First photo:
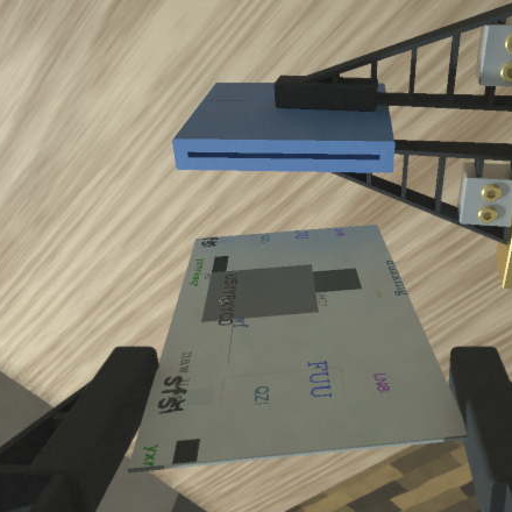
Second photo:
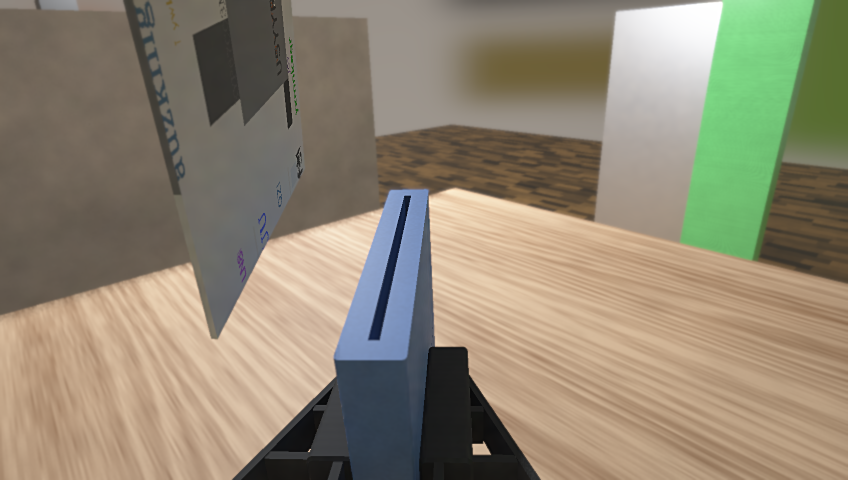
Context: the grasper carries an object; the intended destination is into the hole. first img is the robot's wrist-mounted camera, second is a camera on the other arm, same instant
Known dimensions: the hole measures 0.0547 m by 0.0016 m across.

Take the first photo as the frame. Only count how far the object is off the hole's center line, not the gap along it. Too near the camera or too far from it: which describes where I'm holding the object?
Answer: Too far from it.
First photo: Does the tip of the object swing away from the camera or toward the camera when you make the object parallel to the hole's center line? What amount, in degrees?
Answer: Toward, 8.3 degrees
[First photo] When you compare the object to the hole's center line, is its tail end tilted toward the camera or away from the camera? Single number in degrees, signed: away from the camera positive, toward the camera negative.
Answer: -8.3
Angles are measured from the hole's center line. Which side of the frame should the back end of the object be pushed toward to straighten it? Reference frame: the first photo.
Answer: Left
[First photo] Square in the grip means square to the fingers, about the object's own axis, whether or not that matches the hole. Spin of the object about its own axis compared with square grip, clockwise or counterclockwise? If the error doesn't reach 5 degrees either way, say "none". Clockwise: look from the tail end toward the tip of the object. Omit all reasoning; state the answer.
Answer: none
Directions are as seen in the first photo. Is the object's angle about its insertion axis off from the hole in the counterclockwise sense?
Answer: Yes.
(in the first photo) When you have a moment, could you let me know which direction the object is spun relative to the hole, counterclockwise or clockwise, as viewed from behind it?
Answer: Counterclockwise
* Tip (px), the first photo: [287, 232]
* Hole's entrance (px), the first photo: [283, 156]
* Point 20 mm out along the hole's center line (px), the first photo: [274, 187]
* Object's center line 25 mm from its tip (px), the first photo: [289, 271]
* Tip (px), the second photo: [270, 232]
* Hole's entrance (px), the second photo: [395, 247]
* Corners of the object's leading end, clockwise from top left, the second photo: [299, 171], [303, 171], [221, 333], [215, 332]
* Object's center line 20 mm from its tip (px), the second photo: [255, 128]
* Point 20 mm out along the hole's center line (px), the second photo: [387, 141]
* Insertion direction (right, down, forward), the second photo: [0.04, 0.90, 0.44]
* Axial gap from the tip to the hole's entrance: 3.9 mm
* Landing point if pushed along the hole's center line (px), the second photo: [274, 251]
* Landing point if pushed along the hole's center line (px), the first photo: [288, 225]
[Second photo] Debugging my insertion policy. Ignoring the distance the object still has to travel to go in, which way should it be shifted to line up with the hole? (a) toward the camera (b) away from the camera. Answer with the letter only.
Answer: a
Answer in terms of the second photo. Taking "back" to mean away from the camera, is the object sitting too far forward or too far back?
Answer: too far back
